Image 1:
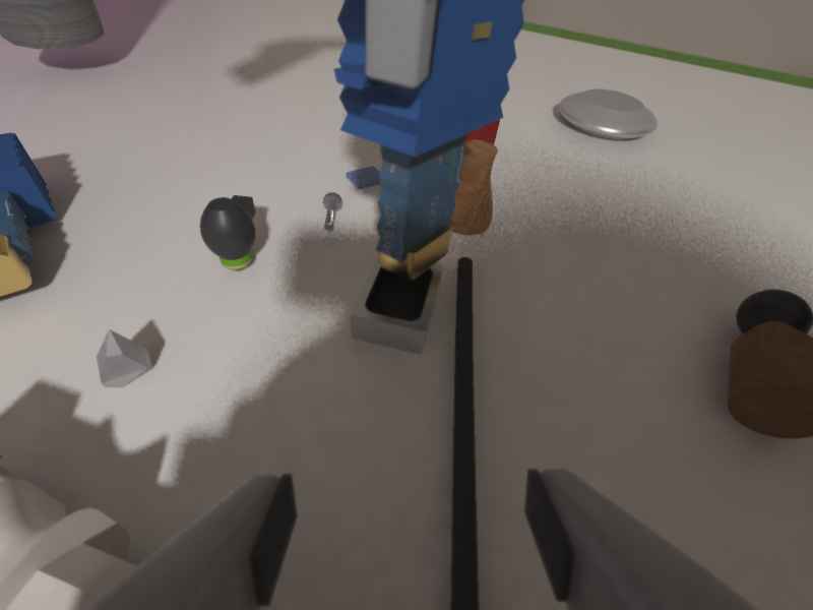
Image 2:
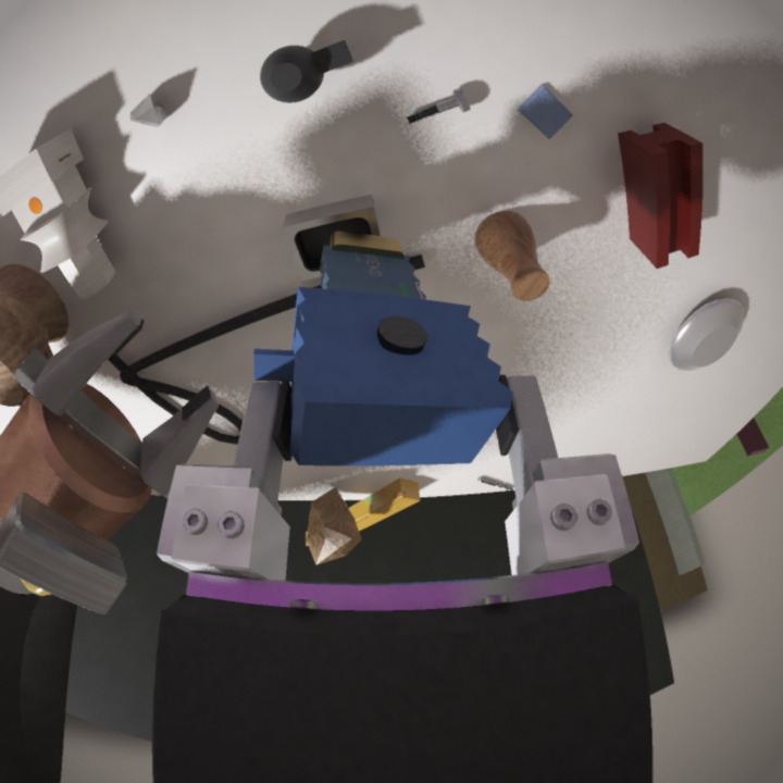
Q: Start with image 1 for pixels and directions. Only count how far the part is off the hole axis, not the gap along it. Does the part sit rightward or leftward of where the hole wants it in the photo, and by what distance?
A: Rightward, 4 mm

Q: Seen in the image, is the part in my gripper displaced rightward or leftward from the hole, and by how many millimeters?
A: Rightward, 4 mm

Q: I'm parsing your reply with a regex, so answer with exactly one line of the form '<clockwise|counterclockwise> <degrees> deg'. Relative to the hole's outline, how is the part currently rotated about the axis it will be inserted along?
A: clockwise 24.1 deg

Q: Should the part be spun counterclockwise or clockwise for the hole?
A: Counterclockwise

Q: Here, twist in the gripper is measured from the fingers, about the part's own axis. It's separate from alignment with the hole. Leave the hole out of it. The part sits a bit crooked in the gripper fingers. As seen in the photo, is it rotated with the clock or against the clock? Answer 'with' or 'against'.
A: with

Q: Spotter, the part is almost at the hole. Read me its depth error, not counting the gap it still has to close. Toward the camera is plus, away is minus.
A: -10 mm

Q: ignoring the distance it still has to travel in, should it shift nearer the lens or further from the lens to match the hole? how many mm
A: nearer the lens, 10 mm

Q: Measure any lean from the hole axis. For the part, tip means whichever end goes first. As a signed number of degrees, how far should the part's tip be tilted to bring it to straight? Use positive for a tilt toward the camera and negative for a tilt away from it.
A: -5.5°

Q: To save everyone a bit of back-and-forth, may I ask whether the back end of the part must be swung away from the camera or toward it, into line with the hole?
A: Toward
